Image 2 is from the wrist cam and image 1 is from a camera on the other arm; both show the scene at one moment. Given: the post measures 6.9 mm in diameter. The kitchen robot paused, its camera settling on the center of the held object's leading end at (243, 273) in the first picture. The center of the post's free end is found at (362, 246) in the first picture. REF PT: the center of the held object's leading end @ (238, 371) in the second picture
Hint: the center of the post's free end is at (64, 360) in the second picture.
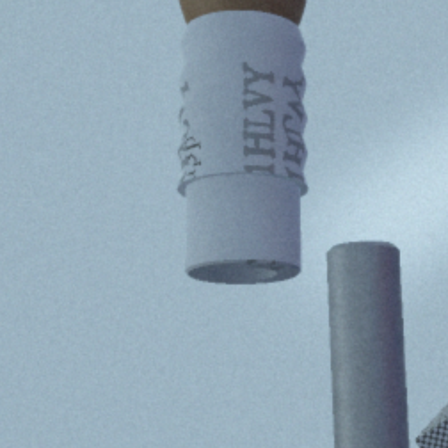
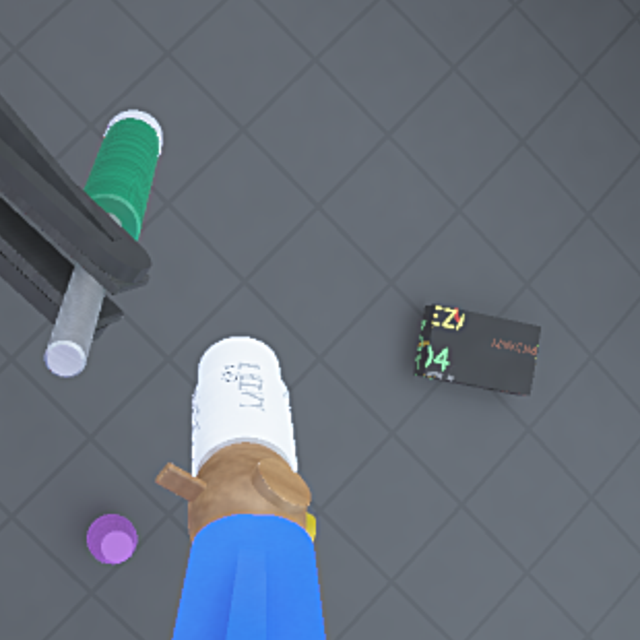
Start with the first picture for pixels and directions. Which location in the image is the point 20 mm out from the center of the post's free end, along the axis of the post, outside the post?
(353, 42)
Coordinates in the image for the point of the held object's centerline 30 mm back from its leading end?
(243, 27)
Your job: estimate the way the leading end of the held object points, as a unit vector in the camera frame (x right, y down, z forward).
[0.04, 0.97, -0.24]
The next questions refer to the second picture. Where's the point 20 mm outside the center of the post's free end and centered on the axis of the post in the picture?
(45, 422)
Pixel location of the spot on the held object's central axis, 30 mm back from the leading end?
(245, 480)
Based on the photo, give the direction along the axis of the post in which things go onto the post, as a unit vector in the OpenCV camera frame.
[0.05, -0.42, 0.91]
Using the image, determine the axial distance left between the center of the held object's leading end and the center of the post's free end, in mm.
1.5 mm
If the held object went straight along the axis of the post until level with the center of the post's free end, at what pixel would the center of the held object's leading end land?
(239, 367)
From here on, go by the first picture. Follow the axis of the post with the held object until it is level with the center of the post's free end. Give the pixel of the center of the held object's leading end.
(243, 287)
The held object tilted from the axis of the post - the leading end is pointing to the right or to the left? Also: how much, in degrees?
Left, 1 degree
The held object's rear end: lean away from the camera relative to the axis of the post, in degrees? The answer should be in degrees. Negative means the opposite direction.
+3
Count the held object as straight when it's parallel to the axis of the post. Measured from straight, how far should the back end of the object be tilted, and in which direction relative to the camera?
3°, toward the camera
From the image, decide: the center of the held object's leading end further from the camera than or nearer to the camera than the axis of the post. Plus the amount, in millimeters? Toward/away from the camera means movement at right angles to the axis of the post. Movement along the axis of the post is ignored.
Further, 25.8 mm
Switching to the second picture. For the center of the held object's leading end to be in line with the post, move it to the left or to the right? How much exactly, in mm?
Left, 28.2 mm
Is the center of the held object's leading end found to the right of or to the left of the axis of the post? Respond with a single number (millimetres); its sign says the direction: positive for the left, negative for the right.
-28.2
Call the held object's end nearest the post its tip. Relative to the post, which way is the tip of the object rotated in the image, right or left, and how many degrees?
Left, 3 degrees
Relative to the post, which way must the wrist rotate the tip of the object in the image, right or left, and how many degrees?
Right, 3 degrees
